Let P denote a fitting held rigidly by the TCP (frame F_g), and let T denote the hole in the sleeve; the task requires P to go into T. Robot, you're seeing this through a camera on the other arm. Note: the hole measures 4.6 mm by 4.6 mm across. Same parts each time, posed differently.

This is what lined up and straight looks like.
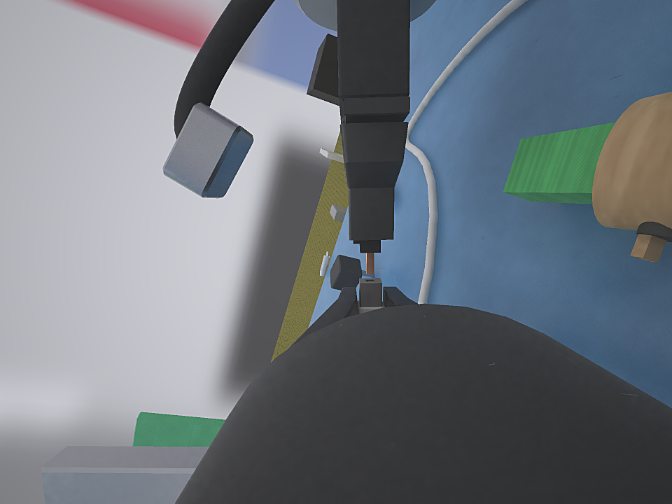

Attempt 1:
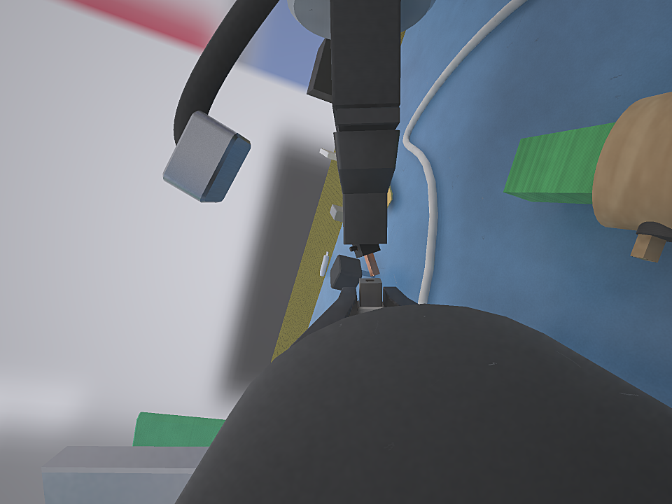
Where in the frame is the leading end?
(375, 275)
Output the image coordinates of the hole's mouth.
(370, 280)
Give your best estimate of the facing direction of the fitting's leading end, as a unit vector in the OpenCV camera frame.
[0.31, 0.95, -0.05]
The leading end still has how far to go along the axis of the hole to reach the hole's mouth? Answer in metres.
0.0027 m

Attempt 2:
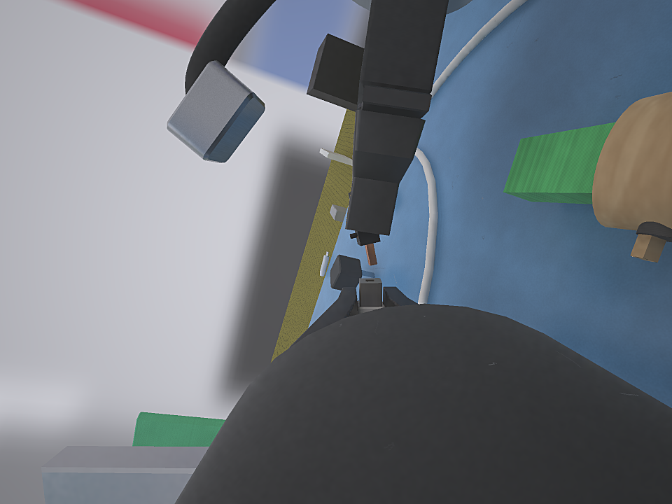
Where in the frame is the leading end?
(373, 264)
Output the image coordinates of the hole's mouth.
(370, 280)
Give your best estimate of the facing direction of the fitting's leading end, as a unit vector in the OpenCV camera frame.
[0.21, 0.97, 0.13]
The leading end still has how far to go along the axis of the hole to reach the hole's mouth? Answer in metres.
0.0085 m

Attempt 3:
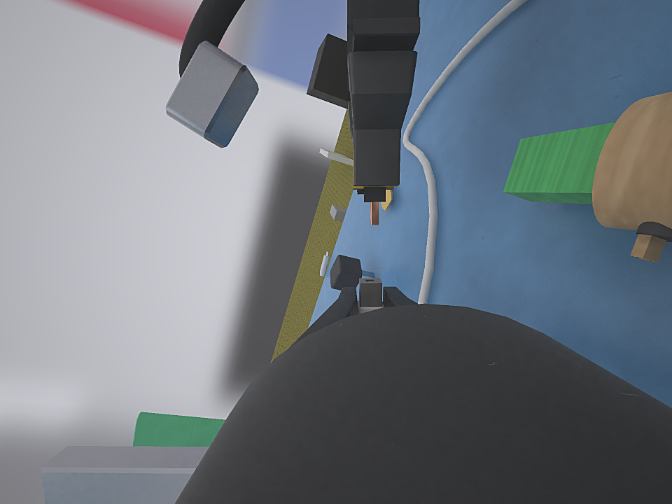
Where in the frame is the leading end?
(374, 224)
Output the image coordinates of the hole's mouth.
(370, 280)
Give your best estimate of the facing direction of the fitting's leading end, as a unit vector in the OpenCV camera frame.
[0.02, 0.99, 0.14]
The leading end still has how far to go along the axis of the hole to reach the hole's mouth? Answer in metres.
0.0286 m

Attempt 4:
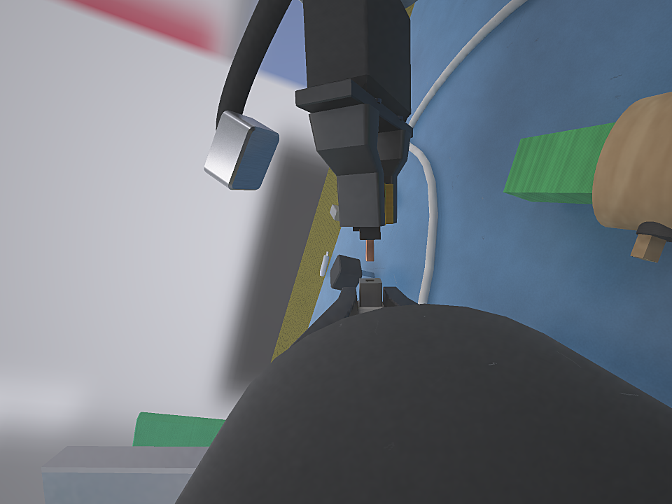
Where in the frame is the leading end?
(369, 260)
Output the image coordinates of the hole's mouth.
(370, 280)
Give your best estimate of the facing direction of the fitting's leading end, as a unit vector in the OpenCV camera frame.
[0.03, 0.99, 0.15]
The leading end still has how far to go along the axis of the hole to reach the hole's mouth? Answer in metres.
0.0102 m

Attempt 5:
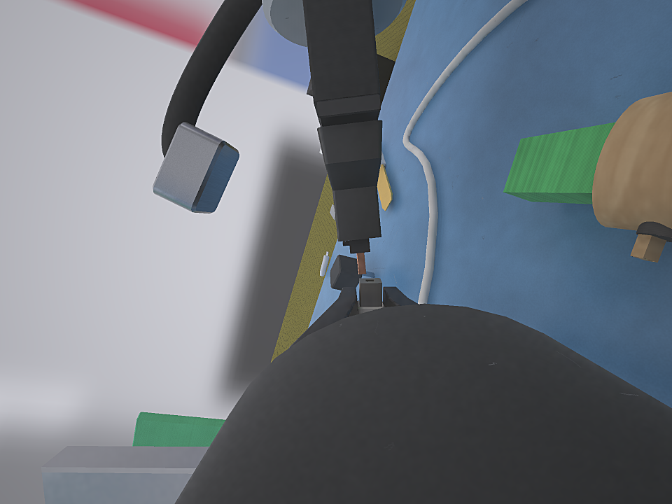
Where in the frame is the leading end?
(362, 273)
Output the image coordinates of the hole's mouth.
(370, 280)
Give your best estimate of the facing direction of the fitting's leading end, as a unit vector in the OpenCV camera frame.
[0.11, 0.99, 0.08]
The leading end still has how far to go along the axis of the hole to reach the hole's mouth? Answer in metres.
0.0034 m

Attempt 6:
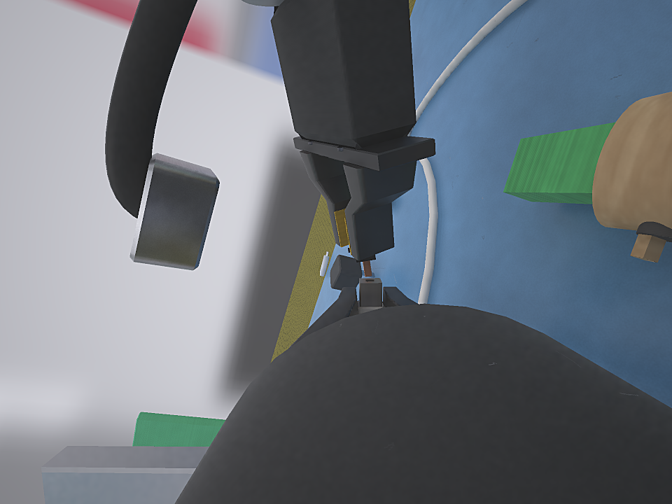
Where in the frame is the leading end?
(368, 274)
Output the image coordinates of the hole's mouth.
(370, 280)
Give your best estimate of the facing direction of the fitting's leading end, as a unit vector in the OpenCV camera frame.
[0.17, 0.88, 0.45]
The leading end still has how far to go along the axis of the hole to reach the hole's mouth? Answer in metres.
0.0010 m

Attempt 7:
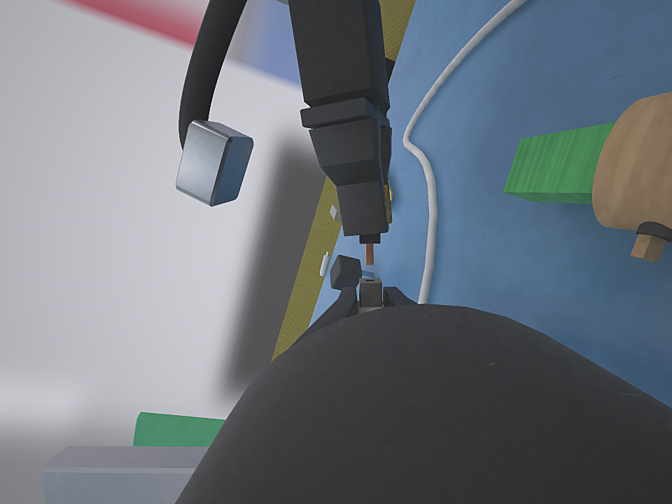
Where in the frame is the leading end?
(369, 264)
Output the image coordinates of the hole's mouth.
(370, 280)
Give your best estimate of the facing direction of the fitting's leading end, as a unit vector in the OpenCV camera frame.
[0.02, 0.99, 0.14]
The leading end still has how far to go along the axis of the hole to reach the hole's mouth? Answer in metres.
0.0084 m
